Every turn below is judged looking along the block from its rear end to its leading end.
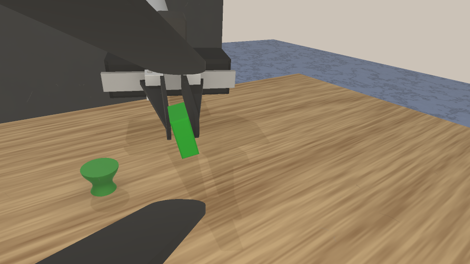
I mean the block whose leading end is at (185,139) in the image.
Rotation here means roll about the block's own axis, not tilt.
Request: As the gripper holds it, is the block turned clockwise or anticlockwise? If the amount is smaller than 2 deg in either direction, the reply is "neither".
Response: clockwise
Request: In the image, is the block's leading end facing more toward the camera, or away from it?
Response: toward
